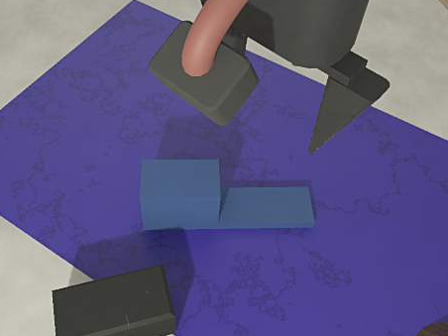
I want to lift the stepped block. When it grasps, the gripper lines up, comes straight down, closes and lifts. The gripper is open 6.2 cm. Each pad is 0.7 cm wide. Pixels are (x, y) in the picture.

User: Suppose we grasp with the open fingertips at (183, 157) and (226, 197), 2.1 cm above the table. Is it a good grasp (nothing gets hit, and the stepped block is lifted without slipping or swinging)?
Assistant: No.
